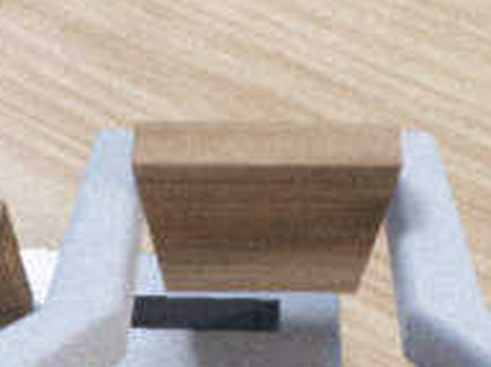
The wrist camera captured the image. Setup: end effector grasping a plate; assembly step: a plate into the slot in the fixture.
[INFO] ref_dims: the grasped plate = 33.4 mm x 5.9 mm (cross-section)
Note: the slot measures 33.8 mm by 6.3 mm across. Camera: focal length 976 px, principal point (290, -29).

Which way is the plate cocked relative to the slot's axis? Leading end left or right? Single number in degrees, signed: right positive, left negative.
+2
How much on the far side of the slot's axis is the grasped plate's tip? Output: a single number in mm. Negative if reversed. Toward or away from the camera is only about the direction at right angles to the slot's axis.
+3.1
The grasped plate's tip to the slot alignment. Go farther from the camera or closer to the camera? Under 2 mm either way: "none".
closer
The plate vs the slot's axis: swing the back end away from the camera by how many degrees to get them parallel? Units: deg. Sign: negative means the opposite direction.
+8
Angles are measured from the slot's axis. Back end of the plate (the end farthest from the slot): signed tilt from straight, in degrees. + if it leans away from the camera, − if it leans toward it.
-8°
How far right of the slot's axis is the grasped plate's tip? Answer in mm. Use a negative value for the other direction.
+12.6
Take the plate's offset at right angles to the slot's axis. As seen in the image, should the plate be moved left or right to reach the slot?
Left
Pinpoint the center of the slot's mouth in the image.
(188, 313)
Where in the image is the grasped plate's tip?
(261, 276)
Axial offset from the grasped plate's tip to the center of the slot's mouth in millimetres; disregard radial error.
10.9 mm
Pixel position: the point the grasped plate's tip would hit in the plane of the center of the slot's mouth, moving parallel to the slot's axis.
(258, 300)
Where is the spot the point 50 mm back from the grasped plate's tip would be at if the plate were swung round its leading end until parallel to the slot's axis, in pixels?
(281, 128)
